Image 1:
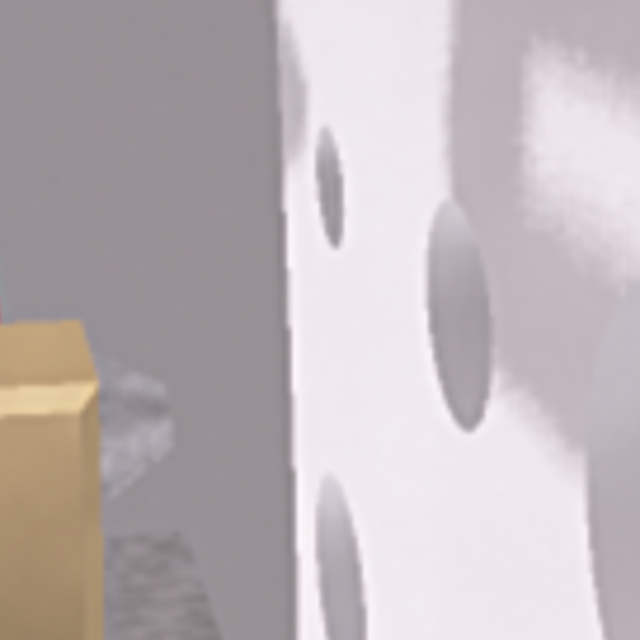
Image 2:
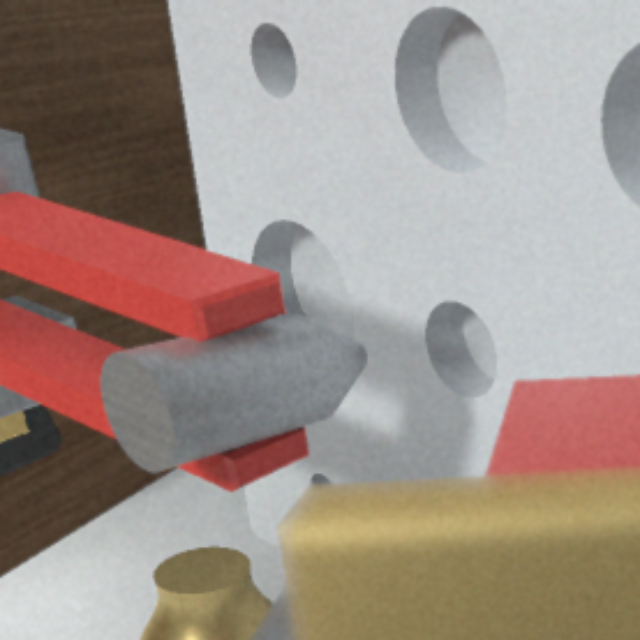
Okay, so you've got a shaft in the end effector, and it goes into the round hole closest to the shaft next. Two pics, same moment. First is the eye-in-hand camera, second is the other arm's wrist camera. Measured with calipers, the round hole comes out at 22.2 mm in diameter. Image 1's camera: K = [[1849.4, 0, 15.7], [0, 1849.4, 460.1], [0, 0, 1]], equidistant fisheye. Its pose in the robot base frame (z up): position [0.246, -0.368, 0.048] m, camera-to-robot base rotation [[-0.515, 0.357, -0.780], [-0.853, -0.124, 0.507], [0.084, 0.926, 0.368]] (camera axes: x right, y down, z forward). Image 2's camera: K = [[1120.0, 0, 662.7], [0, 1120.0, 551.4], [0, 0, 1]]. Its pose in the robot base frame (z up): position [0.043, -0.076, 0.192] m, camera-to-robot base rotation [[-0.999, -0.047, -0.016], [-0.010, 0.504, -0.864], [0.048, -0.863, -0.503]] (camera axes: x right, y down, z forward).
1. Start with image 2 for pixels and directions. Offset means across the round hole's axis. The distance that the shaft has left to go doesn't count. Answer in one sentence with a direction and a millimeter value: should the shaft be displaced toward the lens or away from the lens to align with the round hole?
It should be displaced 2.1 mm away from the lens.
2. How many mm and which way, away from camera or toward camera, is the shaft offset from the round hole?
2.1 mm toward the camera.
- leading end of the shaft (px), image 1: (166, 415)
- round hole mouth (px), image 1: (457, 316)
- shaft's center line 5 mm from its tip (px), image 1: (113, 423)
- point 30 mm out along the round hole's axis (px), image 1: (143, 346)
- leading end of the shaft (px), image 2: (356, 354)
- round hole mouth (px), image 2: (460, 350)
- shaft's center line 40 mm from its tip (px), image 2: (179, 401)
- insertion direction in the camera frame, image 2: [0.58, -0.39, 0.72]
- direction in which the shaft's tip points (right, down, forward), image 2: [0.58, -0.34, 0.74]
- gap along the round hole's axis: 28.4 mm
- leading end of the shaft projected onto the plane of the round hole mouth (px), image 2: (456, 320)
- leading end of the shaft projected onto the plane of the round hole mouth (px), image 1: (460, 386)
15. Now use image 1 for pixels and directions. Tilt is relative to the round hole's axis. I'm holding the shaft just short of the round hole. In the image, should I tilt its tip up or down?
Down
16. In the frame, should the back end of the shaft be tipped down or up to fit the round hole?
up
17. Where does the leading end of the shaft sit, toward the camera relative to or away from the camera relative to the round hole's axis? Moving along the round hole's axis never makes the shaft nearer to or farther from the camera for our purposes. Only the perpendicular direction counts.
away
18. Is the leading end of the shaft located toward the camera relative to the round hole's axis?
no
